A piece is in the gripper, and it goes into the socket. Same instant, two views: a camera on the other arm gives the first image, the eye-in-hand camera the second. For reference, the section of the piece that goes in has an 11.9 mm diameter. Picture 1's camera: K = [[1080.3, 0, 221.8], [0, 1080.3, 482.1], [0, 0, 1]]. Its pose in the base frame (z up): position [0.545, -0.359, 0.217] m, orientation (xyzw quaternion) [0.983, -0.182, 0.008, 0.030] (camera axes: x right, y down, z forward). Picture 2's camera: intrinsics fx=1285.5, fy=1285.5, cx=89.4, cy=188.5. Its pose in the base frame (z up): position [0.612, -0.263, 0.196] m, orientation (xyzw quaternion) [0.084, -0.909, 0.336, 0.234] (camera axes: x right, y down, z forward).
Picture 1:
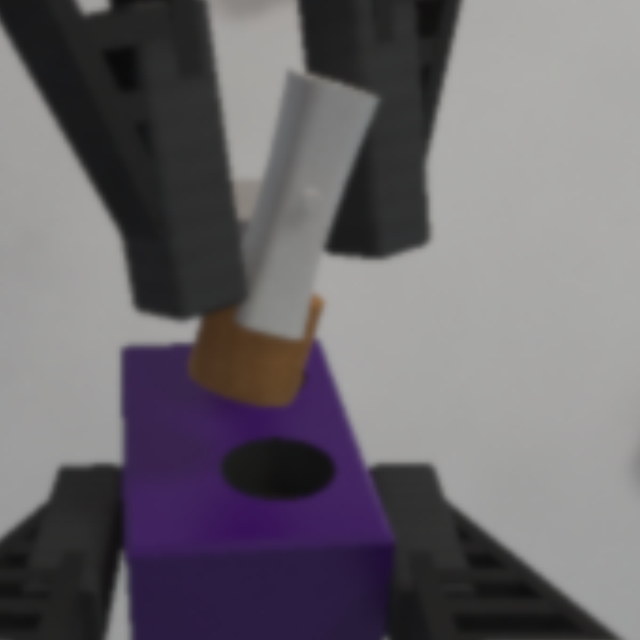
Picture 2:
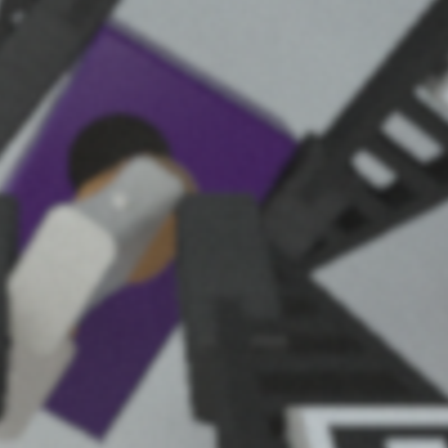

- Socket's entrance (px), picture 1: (278, 467)
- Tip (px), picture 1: (240, 385)
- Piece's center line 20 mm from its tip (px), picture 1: (295, 200)
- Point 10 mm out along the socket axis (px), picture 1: (280, 389)
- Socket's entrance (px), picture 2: (119, 165)
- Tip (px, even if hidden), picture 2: (152, 205)
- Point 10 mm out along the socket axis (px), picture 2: (121, 184)
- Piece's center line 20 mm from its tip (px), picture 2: (94, 250)
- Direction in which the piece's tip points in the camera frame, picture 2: [0.34, -0.21, 0.92]
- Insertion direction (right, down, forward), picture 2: [0.01, -0.23, 0.97]
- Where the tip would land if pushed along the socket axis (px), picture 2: (149, 184)
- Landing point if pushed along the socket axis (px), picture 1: (239, 469)
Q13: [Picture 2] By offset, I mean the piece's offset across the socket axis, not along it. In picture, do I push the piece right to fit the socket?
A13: No
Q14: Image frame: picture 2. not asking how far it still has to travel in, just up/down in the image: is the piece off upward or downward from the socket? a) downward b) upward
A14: a
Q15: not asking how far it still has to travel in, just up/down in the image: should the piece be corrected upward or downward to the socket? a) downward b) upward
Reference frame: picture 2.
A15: b
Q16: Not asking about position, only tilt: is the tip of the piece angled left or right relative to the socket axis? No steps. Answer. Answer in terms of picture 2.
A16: Right
